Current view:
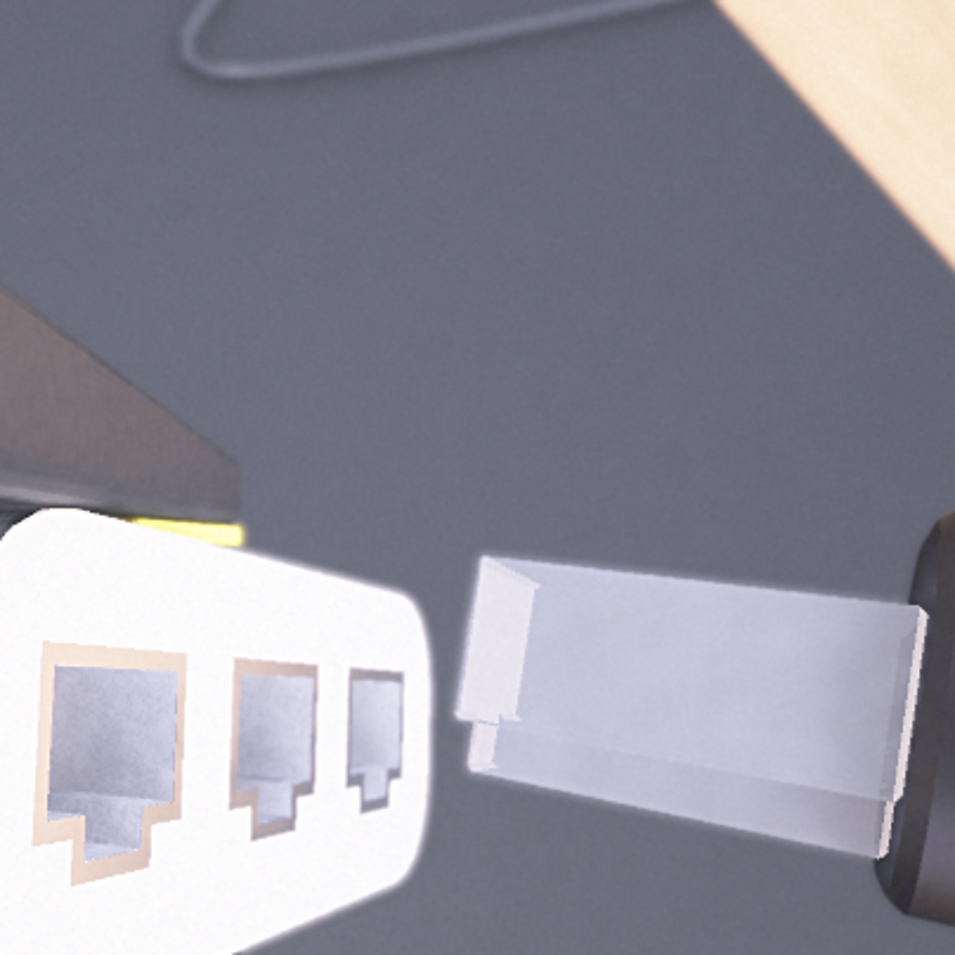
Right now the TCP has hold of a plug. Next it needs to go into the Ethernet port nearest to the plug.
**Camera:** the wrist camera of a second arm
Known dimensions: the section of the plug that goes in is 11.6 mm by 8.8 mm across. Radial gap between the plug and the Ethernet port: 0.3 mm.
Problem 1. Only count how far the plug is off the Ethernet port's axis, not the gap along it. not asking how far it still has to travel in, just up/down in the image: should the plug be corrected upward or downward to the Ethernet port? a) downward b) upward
a

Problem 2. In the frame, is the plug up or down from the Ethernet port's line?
It's up from the line in the frame.

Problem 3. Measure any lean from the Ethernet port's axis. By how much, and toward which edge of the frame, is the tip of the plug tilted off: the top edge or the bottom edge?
8° toward the top edge

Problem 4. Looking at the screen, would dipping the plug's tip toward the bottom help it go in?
Yes

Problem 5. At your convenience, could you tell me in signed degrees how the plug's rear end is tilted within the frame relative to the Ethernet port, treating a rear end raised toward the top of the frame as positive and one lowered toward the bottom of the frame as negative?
-8°

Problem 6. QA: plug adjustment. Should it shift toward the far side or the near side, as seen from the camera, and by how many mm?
Near side, 2 mm

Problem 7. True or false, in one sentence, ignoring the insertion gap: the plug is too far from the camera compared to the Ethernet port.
True, it is too far from the camera.
